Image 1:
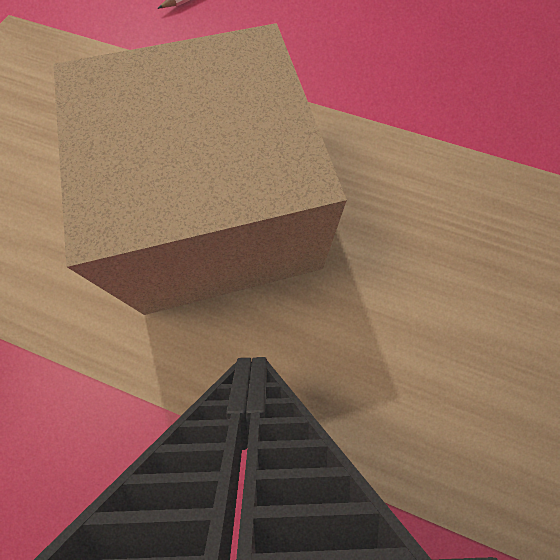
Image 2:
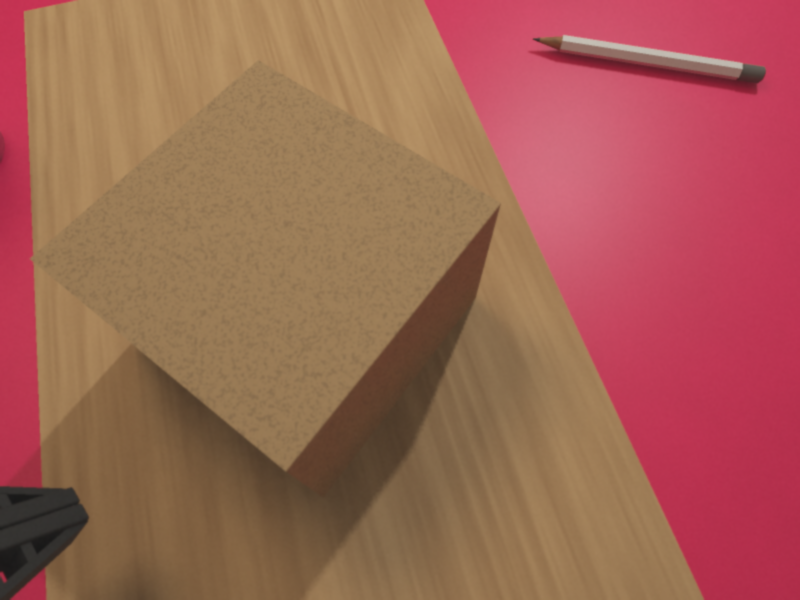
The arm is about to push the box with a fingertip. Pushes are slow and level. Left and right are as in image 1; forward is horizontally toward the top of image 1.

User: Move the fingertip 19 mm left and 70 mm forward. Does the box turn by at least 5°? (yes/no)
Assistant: no
